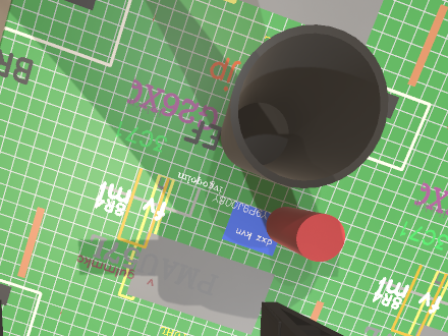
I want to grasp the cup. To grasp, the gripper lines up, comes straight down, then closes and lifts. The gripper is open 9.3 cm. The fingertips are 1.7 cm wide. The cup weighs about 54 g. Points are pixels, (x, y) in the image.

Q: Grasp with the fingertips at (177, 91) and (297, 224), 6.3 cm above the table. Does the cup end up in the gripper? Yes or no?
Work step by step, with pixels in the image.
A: Way in: clear.
The fingers overlap it by 2.2 cm from their tips.
They meet a corner or a slope.
That's too steep for friction to hold.
Answer: No
